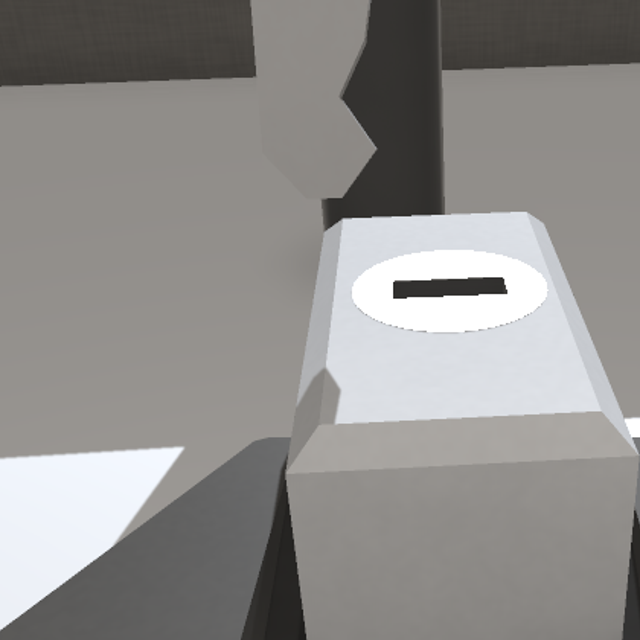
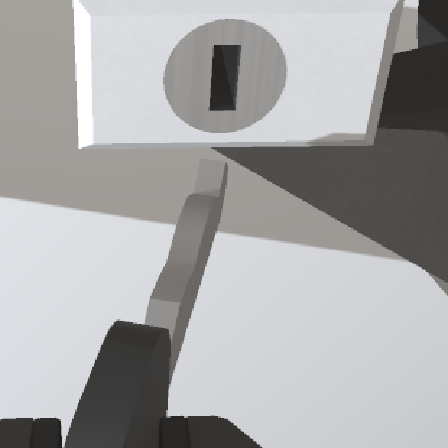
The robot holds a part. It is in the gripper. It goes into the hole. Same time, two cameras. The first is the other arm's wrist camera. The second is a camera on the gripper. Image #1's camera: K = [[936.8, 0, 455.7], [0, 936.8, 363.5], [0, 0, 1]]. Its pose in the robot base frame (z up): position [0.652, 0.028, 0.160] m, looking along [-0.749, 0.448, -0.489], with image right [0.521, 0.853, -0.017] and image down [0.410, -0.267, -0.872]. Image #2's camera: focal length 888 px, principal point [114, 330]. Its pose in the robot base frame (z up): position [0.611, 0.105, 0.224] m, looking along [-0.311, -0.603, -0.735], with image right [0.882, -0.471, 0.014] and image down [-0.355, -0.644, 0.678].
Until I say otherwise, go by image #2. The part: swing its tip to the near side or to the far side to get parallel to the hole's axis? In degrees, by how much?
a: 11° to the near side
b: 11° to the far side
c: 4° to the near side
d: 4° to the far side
c
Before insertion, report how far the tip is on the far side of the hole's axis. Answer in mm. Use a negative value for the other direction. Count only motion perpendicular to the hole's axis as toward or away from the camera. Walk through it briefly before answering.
Image #2: tip at [215, 173], hole at [224, 78]
Image #1: tip at [326, 197], hole at [449, 287]
Let g be the gap along the axis, d the offset away from image #2's camera, and s the offset to the right in image #2
s ≈ -3.0 mm
In image #2 it looks 9.6 mm out along the axis: 0.47 g + 0.88 d + 0.03 s = 9.6
In image #1 it looks 6.2 mm out along the axis: 0.91 g - 0.12 d - 0.4 s = 6.2
Solving: g = 6.5 mm, d = 7.5 mm
Final answer: +7.5
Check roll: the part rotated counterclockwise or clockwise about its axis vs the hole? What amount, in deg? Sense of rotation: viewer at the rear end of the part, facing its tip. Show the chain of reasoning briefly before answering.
Across its tip, its midline runs from [203, 171] to [227, 175]
Matched to the hole, that would run from [203, 171] to [227, 175]
So it's rolled about 0°
Final answer: 0°
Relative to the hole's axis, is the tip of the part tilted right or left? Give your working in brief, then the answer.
Tip at [215, 173]
30 mm back along its center line: [155, 355]
If it were straight, that would be at [248, 364]
The difference has a component of 89.6 px left
At about 11.56 px/mm, that's 89.6 / 11.56 = 7.8 mm
Its rear end leans asin(7.8 / 30) = 15° that way, so its tip points right
Final answer: Right
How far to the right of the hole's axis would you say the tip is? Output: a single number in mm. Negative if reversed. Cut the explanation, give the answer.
-3.0
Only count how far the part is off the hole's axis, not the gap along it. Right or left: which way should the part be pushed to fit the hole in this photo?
It should be pushed to the right.
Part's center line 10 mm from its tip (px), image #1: [316, 39]
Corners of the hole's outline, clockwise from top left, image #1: [392, 281], [503, 276], [508, 294], [393, 299]
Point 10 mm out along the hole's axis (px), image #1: [446, 146]
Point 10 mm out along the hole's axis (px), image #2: [234, 124]
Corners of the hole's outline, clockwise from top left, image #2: [213, 44], [241, 44], [235, 110], [208, 110]
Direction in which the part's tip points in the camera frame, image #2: [0.26, -0.65, 0.71]
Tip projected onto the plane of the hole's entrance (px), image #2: [210, 142]
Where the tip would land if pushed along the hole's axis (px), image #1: [333, 286]
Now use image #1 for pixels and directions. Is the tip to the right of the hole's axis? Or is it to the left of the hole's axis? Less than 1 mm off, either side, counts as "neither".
Left
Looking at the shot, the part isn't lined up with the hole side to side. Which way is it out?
Left
